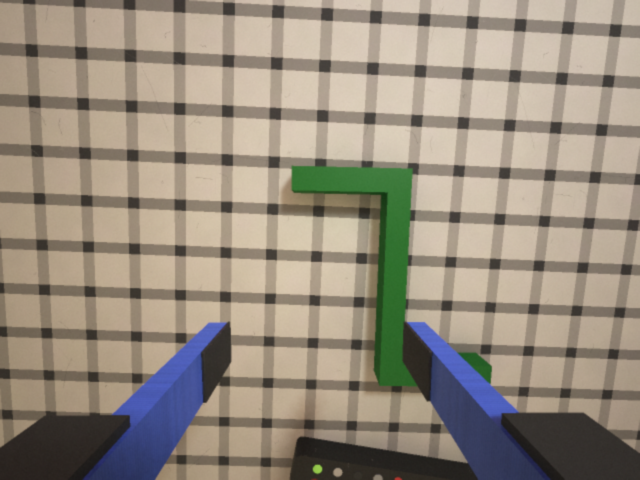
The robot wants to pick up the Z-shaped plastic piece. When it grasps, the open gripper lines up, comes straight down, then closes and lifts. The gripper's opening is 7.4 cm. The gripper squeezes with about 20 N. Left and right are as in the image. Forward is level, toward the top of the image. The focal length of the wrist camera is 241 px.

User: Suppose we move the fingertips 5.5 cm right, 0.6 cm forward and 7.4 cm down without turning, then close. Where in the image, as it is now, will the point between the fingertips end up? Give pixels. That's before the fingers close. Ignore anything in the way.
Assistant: (392, 282)

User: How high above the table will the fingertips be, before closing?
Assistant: 1.4 cm

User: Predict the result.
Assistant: It's held firmly, and lifts cleanly.

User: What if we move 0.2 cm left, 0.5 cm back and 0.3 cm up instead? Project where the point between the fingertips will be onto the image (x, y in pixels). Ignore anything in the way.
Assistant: (313, 356)

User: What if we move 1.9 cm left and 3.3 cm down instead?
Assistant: (283, 311)
